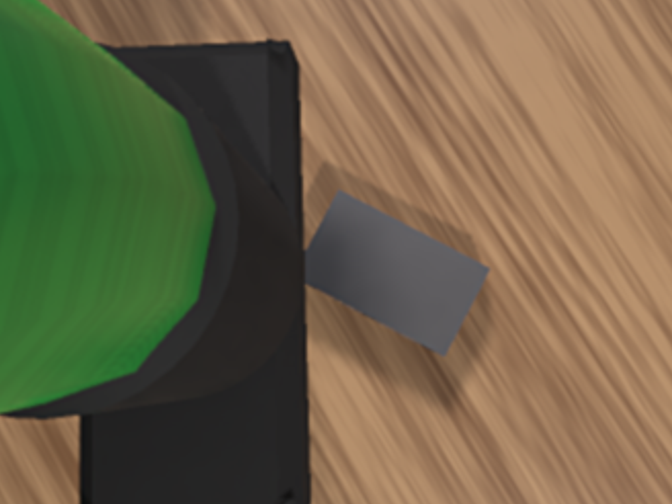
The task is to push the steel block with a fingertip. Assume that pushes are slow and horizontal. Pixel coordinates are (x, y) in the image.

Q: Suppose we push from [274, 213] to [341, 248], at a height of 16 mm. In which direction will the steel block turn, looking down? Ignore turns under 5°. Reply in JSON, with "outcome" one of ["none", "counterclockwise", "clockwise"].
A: {"outcome": "none"}
